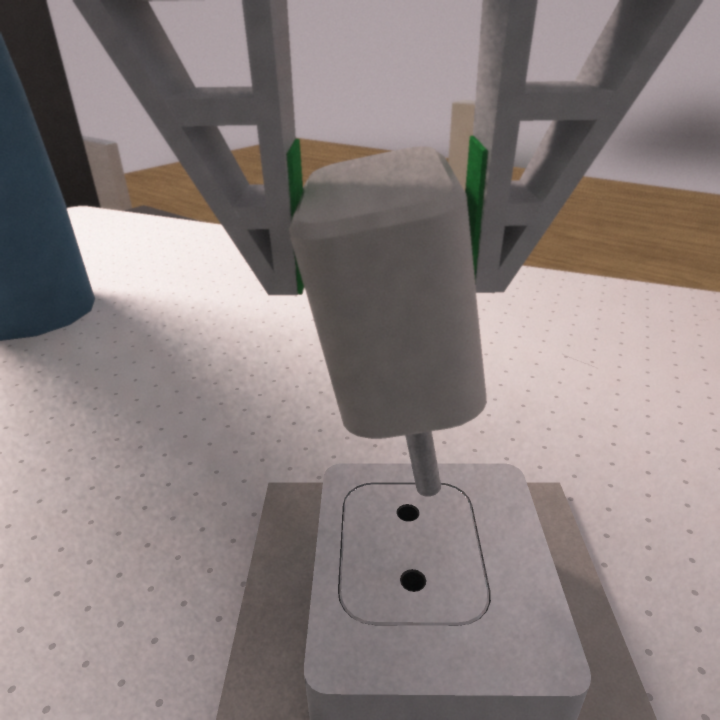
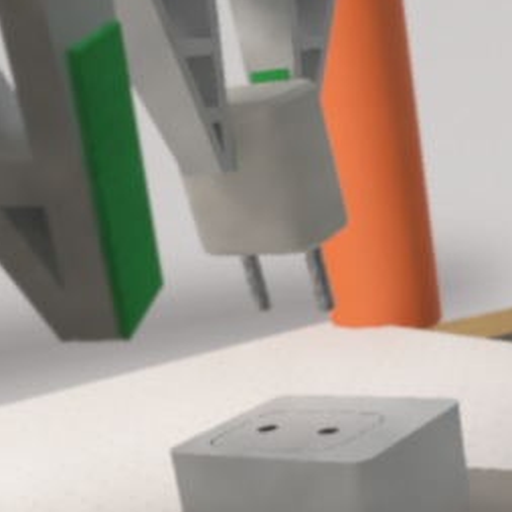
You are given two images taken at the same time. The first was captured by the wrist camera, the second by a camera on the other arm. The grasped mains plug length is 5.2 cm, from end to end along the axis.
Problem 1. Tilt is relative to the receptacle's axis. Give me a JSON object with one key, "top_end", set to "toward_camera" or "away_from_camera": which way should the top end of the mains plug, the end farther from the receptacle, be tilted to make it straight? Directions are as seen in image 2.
{"top_end": "away_from_camera"}
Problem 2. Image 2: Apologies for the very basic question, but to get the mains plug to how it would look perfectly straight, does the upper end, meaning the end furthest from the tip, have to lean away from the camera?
Yes
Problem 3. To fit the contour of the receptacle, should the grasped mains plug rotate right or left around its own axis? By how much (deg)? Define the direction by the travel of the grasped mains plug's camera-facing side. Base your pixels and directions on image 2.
left, 1 degree
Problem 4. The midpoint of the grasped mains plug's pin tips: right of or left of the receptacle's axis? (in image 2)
right
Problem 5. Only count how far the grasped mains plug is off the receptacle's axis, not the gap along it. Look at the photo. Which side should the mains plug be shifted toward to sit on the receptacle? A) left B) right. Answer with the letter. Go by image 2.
A
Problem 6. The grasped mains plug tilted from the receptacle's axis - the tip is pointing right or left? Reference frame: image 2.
right
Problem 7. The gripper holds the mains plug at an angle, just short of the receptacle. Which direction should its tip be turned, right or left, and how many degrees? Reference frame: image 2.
Left, 6 degrees
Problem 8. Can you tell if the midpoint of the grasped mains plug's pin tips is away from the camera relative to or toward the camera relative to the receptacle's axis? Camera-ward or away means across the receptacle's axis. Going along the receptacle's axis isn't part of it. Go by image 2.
toward
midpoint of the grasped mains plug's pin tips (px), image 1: (424, 452)
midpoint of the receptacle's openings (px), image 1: (410, 544)
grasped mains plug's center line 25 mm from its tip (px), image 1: (403, 342)
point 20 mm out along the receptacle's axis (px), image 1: (413, 479)
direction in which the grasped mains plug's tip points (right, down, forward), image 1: [0.20, 0.83, 0.52]
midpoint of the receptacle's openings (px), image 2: (297, 429)
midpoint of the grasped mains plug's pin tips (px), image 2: (295, 309)
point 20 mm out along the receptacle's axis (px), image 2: (285, 354)
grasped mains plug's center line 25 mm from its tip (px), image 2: (269, 211)
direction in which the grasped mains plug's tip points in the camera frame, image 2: [0.17, 0.86, 0.48]
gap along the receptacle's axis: 31 mm
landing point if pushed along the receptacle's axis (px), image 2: (314, 428)
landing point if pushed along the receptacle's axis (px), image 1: (417, 560)
